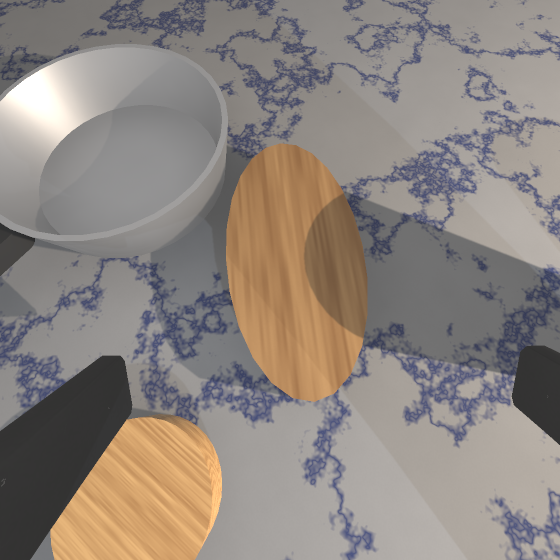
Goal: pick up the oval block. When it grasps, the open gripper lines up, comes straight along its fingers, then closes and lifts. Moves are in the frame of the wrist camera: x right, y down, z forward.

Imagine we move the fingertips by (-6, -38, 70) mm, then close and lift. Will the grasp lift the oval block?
No.
